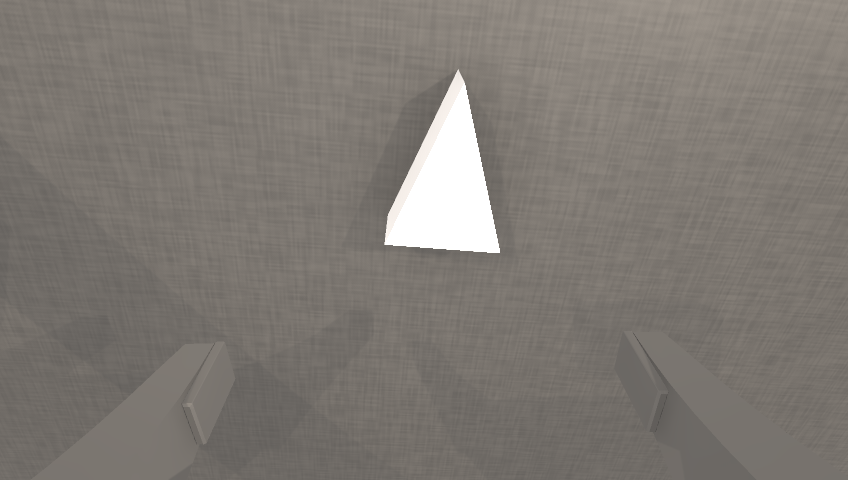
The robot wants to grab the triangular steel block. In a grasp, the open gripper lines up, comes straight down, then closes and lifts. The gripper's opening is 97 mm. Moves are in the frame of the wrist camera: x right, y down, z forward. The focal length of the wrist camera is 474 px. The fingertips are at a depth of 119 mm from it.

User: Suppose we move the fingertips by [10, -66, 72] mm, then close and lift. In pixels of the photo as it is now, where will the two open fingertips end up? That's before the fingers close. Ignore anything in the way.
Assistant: [329, 150] and [570, 144]

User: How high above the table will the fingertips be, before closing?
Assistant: 7 mm

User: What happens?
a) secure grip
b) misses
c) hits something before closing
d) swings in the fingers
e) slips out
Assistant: a

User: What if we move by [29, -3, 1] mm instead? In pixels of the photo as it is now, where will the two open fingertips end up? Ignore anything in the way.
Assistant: [348, 345] and [729, 335]

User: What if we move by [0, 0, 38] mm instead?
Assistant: [277, 330] and [571, 323]
